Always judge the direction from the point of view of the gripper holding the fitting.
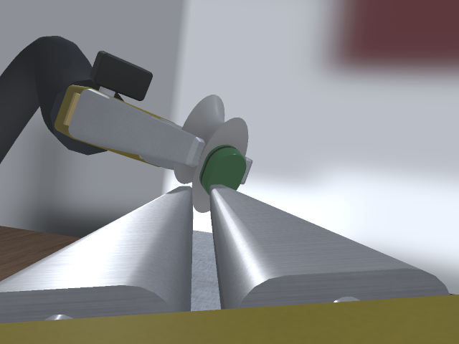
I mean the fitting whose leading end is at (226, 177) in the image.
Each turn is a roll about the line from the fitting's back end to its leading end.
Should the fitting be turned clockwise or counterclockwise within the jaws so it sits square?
counterclockwise
